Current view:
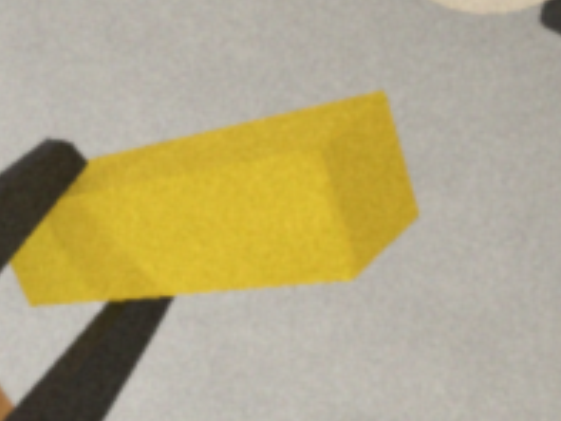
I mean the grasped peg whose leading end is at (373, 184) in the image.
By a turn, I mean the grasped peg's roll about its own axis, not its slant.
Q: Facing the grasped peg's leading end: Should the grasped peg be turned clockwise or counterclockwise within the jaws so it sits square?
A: Counterclockwise
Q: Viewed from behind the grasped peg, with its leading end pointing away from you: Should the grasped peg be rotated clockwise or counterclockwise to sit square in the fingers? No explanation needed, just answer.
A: Clockwise
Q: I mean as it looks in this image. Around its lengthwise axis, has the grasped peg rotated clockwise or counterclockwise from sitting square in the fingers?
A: Clockwise
